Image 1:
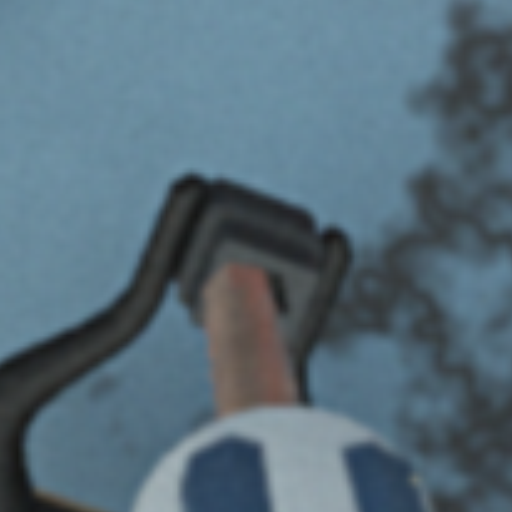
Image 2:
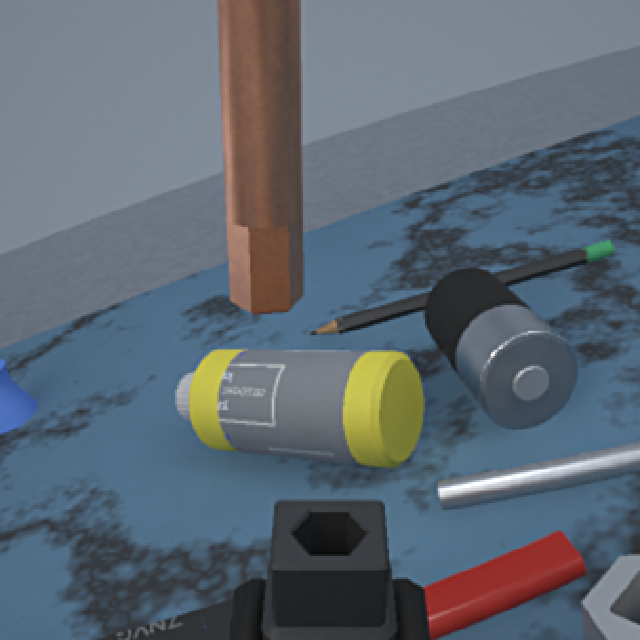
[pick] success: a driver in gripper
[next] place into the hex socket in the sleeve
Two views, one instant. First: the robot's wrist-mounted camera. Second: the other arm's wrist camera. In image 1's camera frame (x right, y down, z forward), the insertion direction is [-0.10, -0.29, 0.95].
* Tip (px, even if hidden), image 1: (238, 293)
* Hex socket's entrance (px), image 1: (255, 299)
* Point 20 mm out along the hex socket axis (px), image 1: (265, 351)
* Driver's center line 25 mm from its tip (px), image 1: (251, 369)
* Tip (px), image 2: (267, 301)
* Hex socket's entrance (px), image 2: (329, 531)
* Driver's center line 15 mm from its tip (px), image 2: (263, 167)
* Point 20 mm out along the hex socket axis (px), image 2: (329, 390)
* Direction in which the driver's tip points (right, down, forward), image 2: [0.00, 0.90, 0.43]
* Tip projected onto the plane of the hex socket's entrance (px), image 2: (276, 491)
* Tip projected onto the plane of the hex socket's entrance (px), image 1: (228, 228)
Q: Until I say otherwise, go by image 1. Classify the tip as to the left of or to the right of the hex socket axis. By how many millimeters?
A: 2 mm left
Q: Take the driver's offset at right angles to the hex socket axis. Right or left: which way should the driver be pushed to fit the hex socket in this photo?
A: It should be pushed to the right.
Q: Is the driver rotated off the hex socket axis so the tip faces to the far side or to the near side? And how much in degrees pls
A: 0°
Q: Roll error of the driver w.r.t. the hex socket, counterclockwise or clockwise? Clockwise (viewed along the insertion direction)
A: Counterclockwise
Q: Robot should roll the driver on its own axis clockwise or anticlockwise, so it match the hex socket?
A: clockwise
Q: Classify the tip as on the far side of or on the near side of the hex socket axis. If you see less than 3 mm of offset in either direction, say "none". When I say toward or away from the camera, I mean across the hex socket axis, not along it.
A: Near side
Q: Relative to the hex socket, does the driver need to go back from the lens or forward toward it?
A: Back from the lens, 10 mm.
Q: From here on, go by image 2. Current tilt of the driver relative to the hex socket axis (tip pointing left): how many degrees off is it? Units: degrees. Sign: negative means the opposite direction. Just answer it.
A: 0
